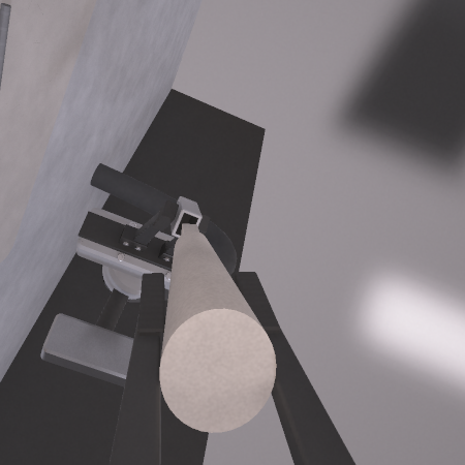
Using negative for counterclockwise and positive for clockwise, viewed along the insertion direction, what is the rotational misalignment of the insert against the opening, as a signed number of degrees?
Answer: -18°
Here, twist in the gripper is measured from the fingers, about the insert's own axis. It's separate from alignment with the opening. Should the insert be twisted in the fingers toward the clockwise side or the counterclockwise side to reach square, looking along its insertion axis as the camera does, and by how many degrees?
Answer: the counterclockwise side, 5 degrees
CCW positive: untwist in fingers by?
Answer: +5°
